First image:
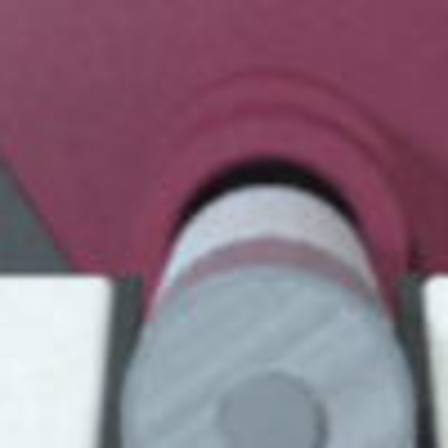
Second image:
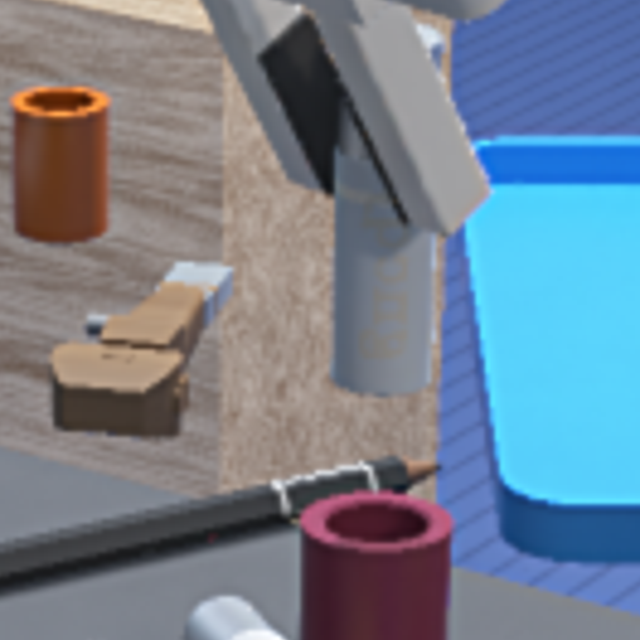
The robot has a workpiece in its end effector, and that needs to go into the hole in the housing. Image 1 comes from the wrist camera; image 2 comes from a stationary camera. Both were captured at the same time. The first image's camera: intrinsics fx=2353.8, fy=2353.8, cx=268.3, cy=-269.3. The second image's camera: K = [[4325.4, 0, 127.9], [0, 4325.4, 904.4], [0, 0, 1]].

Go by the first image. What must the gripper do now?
It's lined up and straight, so guide it straight in.

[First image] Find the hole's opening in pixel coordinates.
(268, 259)

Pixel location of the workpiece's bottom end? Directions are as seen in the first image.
(268, 292)

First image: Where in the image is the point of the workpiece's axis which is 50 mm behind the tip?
(268, 418)

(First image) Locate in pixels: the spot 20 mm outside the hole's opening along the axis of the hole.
(268, 289)

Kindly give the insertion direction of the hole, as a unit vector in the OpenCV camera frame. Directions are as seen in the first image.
[0.00, 0.12, 0.99]

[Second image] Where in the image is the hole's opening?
(376, 520)

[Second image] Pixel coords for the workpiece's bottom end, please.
(380, 380)

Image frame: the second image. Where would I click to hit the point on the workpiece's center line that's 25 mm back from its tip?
(385, 210)

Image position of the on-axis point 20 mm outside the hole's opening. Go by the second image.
(380, 390)

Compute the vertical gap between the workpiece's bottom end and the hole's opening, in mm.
21.5 mm

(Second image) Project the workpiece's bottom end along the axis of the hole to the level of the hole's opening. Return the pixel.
(376, 520)

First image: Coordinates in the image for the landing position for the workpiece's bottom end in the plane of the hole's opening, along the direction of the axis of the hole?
(268, 259)
